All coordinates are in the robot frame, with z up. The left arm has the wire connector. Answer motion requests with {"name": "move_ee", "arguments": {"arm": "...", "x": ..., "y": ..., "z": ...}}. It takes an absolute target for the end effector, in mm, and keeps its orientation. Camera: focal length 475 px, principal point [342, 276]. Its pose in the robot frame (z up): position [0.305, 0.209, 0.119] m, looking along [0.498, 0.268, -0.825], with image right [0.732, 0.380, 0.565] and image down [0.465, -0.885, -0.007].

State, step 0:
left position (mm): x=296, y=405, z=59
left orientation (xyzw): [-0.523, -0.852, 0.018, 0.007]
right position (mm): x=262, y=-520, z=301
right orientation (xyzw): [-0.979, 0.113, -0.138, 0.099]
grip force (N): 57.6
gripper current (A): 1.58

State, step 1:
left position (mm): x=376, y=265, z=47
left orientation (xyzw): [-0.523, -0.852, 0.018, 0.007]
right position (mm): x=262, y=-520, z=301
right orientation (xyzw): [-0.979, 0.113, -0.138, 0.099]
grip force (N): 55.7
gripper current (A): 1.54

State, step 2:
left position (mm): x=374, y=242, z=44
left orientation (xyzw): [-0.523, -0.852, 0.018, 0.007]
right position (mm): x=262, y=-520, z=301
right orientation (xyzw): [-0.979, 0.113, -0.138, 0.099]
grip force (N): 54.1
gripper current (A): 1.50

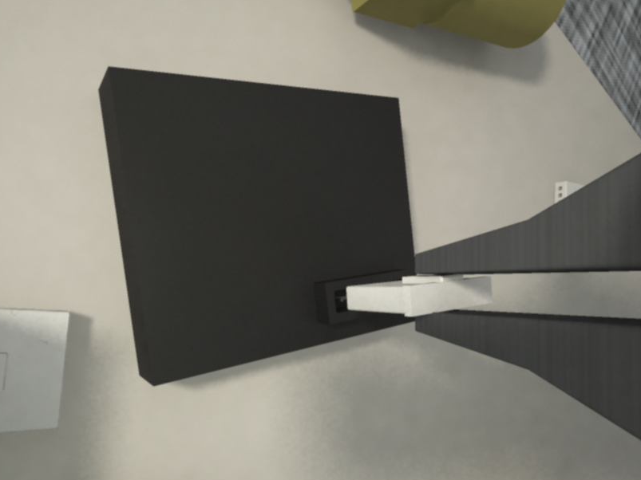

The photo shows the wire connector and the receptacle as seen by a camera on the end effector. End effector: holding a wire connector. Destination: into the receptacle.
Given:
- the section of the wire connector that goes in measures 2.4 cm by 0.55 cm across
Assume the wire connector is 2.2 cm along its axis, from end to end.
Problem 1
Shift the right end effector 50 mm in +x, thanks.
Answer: {"name": "move_ee", "arguments": {"arm": "right", "x": 312, "y": -520, "z": 301}}

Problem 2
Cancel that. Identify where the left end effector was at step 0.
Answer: x=296, y=405, z=59

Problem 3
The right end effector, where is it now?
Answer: x=262, y=-520, z=301

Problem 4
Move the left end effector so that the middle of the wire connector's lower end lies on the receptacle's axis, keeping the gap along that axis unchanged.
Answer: {"name": "move_ee", "arguments": {"arm": "left", "x": 377, "y": 243, "z": 44}}

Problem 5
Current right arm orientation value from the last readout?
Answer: [-0.979, 0.113, -0.138, 0.099]
